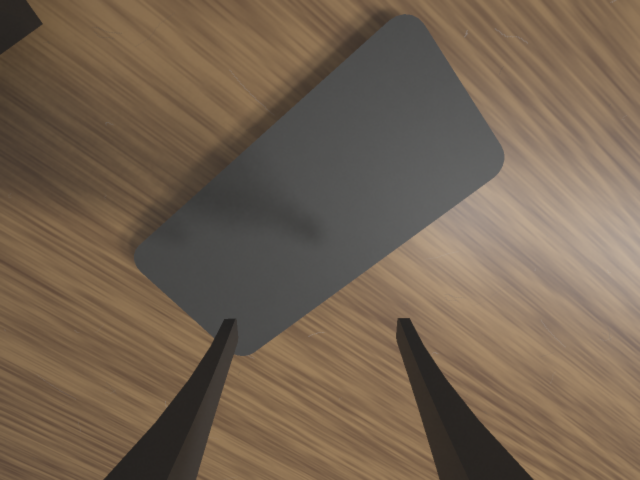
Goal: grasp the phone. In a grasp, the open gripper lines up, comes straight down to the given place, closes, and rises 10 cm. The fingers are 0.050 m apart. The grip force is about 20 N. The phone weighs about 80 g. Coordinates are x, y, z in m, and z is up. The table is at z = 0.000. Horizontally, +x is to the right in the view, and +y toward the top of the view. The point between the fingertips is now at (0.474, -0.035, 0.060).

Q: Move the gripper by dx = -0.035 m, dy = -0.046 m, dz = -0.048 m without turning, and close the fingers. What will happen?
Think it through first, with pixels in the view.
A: Open fingertips: (192, 351) and (296, 351)
Their height above the table: 0.011 m
Way in: clear.
Between the pads: nothing. They close 0.002 m short of it.
Answer: The fingers miss it, and close on air.
